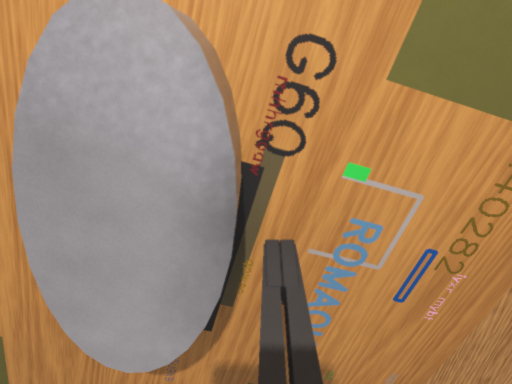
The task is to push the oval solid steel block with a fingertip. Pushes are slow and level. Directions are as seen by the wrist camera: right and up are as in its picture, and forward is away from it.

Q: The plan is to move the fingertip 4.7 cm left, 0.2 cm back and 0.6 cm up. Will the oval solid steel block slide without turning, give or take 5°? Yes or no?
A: Yes
